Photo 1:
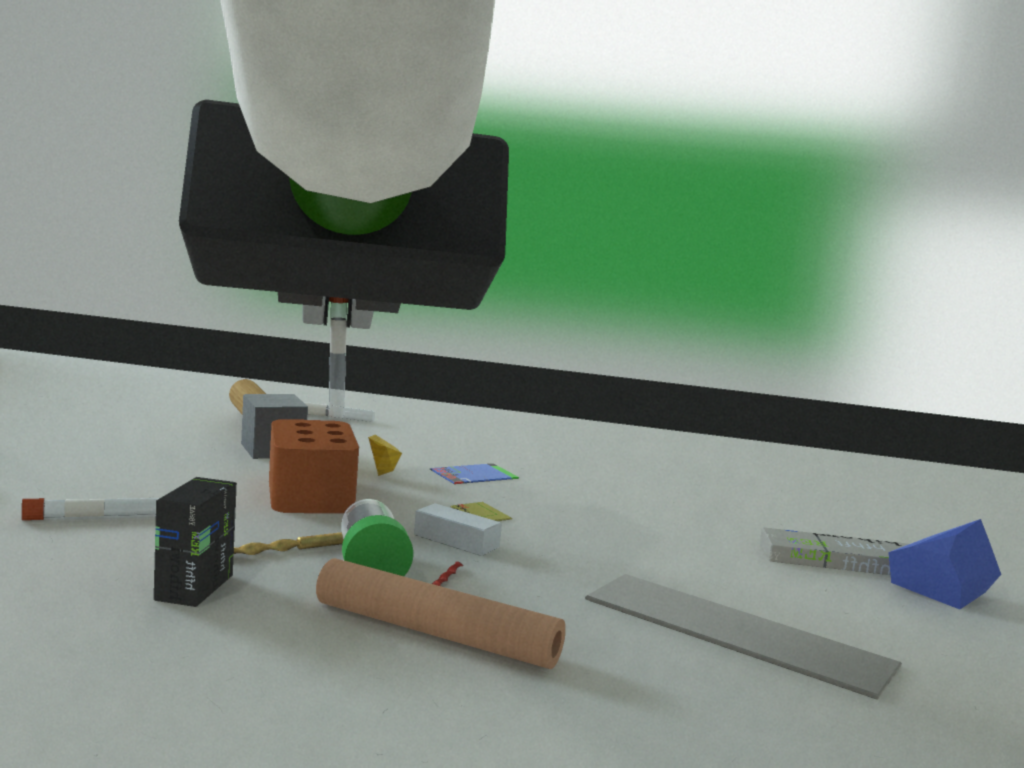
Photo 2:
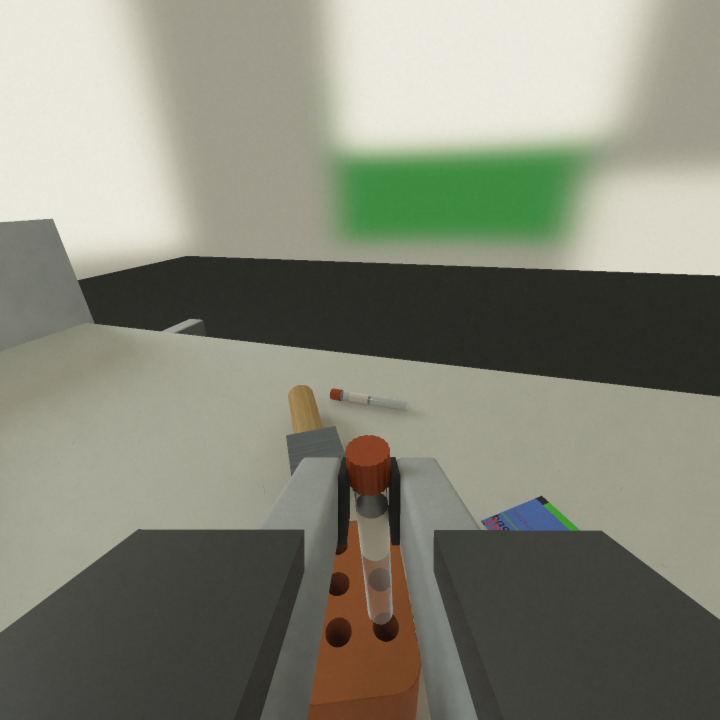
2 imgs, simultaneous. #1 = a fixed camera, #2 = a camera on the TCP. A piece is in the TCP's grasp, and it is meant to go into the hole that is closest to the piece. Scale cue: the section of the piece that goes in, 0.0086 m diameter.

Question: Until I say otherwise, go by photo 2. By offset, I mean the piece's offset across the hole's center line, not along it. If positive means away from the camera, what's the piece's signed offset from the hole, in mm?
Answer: -2.8 mm
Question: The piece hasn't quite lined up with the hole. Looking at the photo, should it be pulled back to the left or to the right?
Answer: It should be pulled back to the right.
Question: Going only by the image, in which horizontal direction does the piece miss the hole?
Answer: Leftward
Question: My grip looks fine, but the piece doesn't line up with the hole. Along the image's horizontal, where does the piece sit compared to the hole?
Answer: To the left of it.
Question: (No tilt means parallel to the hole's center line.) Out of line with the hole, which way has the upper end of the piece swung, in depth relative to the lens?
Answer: Toward the lens
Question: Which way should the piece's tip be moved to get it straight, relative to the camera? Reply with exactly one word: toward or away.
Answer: toward
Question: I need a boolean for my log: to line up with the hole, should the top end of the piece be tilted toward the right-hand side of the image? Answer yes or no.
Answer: yes
